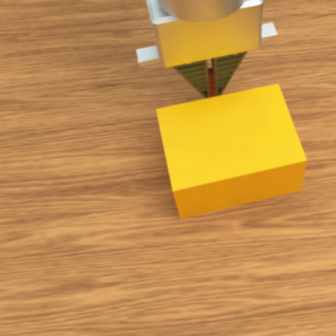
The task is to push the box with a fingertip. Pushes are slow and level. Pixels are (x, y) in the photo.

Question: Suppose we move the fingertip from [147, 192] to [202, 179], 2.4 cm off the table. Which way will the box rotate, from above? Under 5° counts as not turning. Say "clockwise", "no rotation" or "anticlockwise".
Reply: anticlockwise
